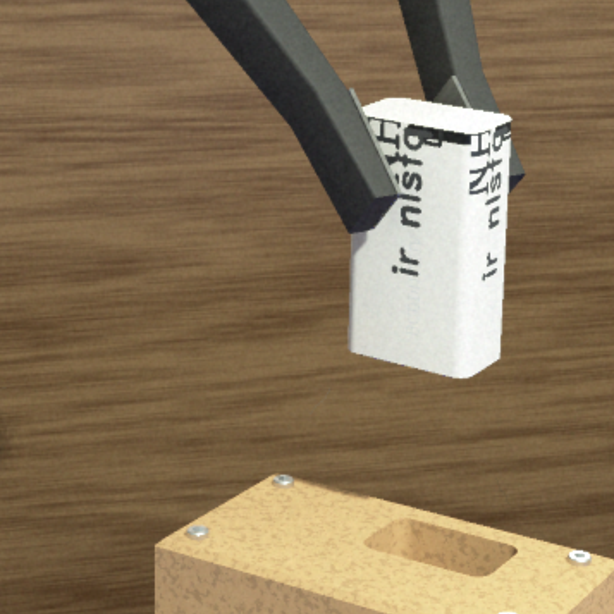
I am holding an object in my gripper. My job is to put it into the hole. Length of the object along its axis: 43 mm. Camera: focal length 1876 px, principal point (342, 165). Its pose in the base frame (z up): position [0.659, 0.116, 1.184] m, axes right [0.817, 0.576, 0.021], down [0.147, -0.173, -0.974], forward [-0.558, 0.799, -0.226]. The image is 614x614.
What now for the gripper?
Tilt the object's tail end 2° further from the camera, pivoting on its tip. Shift the object 4 mm to the right and 2 mm nearer to the camera. Then push it straight in.
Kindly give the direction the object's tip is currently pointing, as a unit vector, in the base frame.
[-0.03, 0.03, -1.00]
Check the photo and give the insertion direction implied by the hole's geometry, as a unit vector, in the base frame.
[0.00, 0.00, -1.00]
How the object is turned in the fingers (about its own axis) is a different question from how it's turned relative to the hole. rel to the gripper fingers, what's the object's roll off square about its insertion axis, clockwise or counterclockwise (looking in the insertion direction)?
counterclockwise
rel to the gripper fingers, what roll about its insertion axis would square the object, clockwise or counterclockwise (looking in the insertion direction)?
clockwise
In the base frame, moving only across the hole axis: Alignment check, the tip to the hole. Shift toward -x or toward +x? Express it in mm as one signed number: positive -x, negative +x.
-4
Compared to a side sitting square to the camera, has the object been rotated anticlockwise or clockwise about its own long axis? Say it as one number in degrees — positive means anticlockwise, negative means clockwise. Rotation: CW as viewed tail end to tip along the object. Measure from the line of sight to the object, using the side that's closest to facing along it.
-29
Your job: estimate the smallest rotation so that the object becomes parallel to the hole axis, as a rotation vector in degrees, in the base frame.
[-2, -1, 0]
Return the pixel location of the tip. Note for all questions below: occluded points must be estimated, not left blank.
(423, 353)
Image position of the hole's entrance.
(440, 546)
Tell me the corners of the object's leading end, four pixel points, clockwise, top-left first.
(342, 350), (385, 327), (505, 355), (465, 381)
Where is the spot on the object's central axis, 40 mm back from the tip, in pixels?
(432, 130)
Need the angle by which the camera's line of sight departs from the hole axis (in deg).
66°
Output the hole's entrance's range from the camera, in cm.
34.0 cm
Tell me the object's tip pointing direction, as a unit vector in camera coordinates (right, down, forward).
[-0.02, 0.96, 0.27]
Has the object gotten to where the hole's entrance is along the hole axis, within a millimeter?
no
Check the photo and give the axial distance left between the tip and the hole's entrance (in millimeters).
35 mm
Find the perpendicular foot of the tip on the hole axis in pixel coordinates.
(447, 357)
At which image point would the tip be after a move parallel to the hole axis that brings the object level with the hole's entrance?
(417, 542)
